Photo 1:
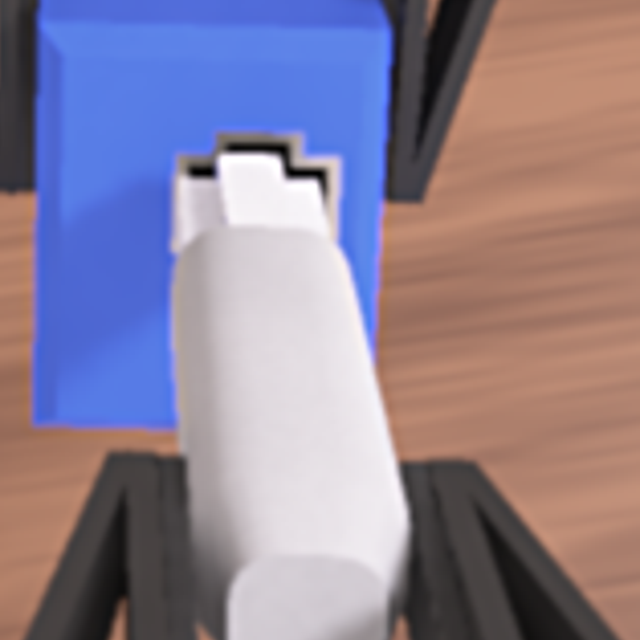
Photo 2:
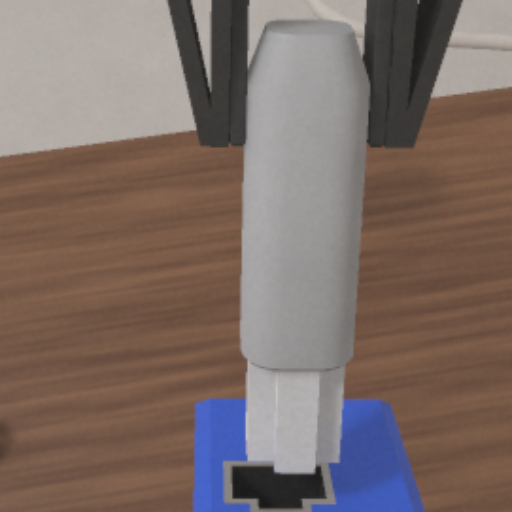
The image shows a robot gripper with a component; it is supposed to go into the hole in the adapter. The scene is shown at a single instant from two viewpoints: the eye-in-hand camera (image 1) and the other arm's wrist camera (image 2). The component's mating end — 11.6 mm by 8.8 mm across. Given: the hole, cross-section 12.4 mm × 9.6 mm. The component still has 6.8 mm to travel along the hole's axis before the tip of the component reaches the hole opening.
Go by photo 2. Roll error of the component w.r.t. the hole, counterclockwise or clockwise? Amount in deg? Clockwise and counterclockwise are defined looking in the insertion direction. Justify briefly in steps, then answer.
Across its tip, its midline runs from (246, 448) to (335, 449)
Matched to the hole, that would run from (246, 448) to (335, 449)
So it's rolled about 0°
So: 0°
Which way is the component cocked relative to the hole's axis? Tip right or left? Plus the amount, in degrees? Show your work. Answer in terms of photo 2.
Tip at (291, 449)
50 mm back along its center line: (307, 69)
If it were straight, that would be at (307, 69)
The difference has a component of 0.0 px left
At about 8.94 px/mm, that's 0.0 / 8.94 = 0.0 mm
Its back end leans asin(0.0 / 50) = 0° that way
So: 0°
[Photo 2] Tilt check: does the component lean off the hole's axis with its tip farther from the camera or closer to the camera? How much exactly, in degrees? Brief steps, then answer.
Tip at (291, 449)
50 mm back along its center line: (307, 69)
If it were straight, that would be at (307, 69)
The difference has a component of 0.0 px closer to the camera
At about 1.96 px/mm, that's 0.0 / 1.96 = 0.0 mm
Its back end leans asin(0.0 / 50) = 0° that way
So: 0°
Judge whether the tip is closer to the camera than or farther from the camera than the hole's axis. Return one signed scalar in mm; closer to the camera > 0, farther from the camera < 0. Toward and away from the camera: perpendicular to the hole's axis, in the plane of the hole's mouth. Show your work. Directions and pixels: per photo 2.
Photo 2: tip at (291, 449), hole at (277, 482)
Photo 1: tip at (246, 214), hole at (256, 205)
Let g be the gap along the axis, d the offset away from photo 2's camera, and s the offset to the right in photo 2
s ≈ 1.6 mm
In photo 2 it looks 4.2 mm out along the axis: 0.81 g + 0.58 d = 4.2
In photo 1 it looks 0.7 mm out along the axis: 0.43 g + 0.86 d - 0.25 s = 0.7
Solving: g = 6.7 mm, d = -2.0 mm
So: +2.0
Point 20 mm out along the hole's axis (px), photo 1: (274, 317)
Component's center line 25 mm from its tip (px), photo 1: (269, 367)
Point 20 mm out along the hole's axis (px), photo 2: (282, 350)
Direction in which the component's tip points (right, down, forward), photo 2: [-0.01, 0.94, 0.35]
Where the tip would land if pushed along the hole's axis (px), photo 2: (289, 492)
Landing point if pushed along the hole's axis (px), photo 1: (241, 180)
